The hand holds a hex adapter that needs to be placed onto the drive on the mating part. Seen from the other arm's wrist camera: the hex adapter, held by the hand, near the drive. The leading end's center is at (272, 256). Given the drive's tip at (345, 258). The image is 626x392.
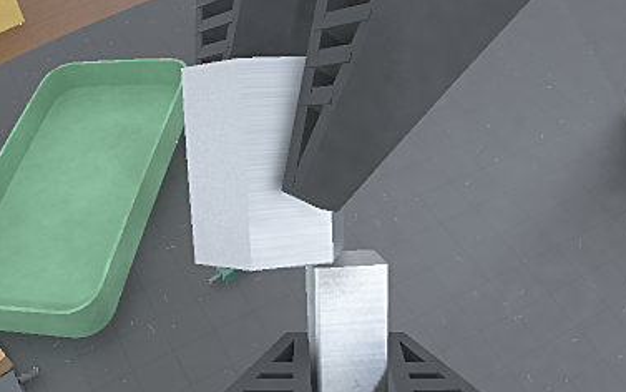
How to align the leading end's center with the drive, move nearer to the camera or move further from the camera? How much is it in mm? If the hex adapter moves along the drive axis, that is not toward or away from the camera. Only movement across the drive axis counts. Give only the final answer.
Further, 0.8 mm

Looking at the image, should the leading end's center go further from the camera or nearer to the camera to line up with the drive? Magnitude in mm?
Further, 0.8 mm

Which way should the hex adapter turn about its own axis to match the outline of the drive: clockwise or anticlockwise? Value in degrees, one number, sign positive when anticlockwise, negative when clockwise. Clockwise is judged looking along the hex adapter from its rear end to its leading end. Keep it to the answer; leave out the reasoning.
-12

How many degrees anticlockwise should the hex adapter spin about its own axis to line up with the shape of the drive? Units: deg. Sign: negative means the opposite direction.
-12

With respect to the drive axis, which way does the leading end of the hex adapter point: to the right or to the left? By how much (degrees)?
Right, 1°

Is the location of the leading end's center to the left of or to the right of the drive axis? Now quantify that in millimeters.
Left, 12.7 mm

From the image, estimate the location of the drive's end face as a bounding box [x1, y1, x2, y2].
[304, 249, 389, 268]

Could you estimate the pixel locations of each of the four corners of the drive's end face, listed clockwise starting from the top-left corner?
(304, 253), (373, 249), (389, 264), (314, 268)

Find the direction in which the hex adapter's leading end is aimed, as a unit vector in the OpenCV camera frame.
[0.05, 0.95, 0.32]

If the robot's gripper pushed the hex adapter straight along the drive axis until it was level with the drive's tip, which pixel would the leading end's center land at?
(272, 262)
